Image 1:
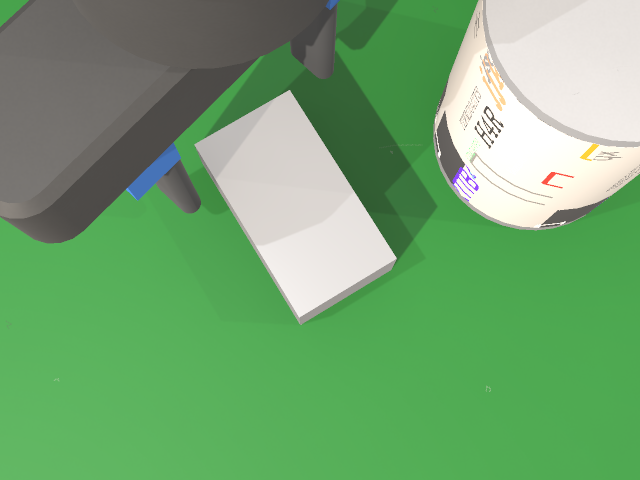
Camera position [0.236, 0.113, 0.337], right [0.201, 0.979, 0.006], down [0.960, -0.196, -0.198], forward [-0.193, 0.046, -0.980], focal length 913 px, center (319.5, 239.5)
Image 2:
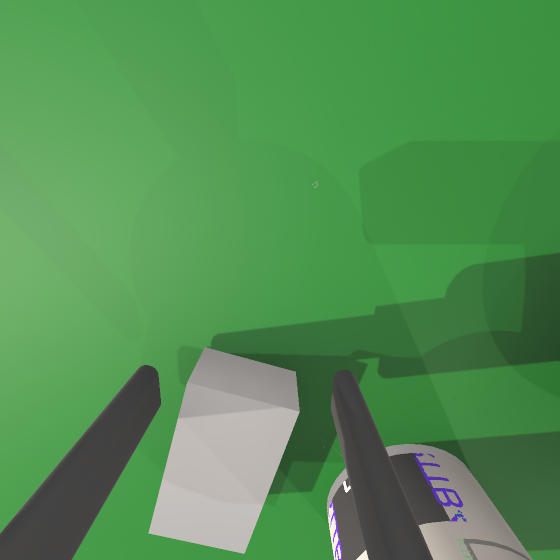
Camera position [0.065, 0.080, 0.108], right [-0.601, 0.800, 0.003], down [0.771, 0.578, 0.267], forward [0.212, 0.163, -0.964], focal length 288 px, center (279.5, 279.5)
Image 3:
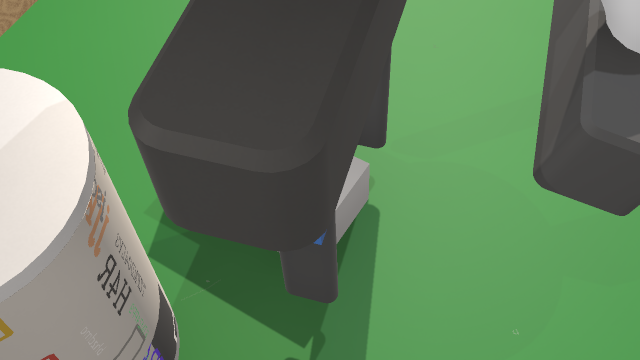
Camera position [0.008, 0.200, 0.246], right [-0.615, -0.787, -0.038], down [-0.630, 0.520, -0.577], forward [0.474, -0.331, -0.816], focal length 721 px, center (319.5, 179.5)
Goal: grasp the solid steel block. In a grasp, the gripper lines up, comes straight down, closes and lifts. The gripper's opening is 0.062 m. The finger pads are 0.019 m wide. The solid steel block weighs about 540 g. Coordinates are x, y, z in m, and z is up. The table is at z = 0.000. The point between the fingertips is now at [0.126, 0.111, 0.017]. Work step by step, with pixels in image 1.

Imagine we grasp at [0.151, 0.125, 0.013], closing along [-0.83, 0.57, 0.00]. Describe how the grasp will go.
Open fingertips: [266, 264] and [332, 113]
Their height above the table: 0.013 m
Way in: a finger hits the solid steel block at [276, 280].
Answer: A finger hits the solid steel block on the way in.
